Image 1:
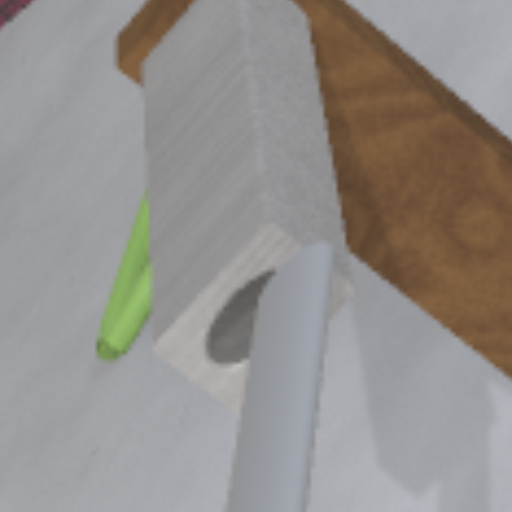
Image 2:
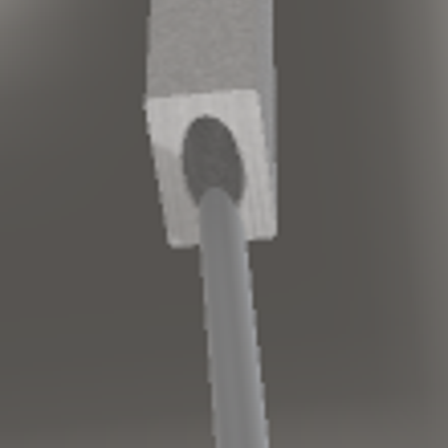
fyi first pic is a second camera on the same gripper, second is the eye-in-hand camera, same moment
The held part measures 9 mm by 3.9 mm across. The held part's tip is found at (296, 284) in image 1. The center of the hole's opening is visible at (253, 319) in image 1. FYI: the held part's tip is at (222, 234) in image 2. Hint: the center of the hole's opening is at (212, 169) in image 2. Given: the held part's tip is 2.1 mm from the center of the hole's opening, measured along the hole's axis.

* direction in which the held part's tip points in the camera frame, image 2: [-0.11, -0.56, 0.82]
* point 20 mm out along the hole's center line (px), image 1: (266, 438)
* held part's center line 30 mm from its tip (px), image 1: (268, 486)
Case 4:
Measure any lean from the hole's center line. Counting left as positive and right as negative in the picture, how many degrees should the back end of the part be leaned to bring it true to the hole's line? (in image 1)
-7.5°
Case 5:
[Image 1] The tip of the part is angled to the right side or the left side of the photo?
It is angled to the right side.
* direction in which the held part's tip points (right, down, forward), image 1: [0.03, -0.63, 0.78]
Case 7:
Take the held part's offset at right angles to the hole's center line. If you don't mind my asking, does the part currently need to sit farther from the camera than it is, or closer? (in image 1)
farther
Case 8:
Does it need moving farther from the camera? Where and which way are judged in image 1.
Yes.
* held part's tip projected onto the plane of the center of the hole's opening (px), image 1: (294, 272)
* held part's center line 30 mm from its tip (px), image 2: (238, 400)
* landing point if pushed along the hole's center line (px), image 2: (222, 221)
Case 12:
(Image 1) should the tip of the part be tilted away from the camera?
yes
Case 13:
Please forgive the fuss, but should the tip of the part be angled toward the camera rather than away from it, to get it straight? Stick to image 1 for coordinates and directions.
No
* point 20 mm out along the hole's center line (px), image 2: (210, 300)
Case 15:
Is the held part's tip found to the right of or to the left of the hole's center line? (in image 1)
right
